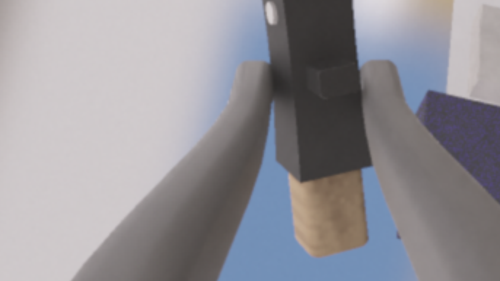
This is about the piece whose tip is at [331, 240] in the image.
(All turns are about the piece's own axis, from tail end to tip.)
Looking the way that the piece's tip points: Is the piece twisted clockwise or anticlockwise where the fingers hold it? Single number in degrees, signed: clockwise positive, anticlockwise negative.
-20
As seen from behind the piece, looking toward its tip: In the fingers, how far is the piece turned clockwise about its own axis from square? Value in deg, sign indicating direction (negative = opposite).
-20
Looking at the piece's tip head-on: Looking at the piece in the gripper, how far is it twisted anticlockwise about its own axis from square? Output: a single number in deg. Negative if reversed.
-20
